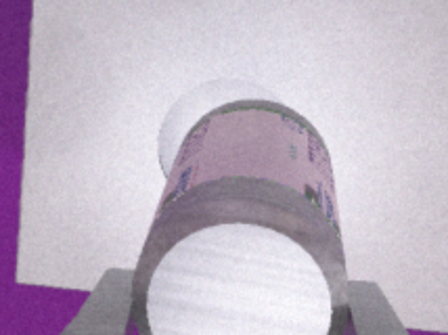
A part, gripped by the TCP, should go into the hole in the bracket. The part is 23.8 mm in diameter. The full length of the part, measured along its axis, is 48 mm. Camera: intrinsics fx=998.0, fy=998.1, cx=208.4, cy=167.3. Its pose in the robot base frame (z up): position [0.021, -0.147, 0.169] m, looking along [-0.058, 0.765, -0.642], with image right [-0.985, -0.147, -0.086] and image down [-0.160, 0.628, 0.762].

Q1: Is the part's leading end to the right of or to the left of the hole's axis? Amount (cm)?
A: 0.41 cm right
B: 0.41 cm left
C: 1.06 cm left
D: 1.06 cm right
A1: A
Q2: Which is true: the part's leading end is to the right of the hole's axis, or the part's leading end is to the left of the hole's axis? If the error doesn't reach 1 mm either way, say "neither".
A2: Right
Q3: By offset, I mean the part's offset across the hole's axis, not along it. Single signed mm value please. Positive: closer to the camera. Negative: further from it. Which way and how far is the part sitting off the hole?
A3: 3.2
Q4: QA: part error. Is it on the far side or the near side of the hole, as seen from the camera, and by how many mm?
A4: Near side, 3.2 mm
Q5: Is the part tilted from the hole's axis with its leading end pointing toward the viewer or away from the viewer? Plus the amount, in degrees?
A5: 0°
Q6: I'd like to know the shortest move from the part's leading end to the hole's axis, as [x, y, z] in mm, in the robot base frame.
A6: [3.4, 3.3, 1.9]
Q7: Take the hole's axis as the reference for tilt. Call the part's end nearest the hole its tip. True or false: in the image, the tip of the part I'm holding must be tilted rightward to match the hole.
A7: False
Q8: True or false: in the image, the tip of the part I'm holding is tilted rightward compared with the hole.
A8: True
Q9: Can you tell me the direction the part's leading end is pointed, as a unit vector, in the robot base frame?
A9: [-0.08, 0.52, -0.85]
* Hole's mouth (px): x=228, y=148
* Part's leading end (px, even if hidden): x=253, y=171
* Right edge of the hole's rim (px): x=300, y=148
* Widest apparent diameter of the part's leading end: 129 px
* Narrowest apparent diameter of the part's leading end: 122 px
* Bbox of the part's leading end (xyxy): [189, 109, 318, 231]
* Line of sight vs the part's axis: 18°
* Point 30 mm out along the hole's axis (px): x=226, y=206
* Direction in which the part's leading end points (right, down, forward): [0.08, -0.30, 0.95]
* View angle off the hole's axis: 17°
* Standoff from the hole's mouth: 2.33 cm
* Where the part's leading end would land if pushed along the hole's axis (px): x=252, y=130
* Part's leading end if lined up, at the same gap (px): x=227, y=191
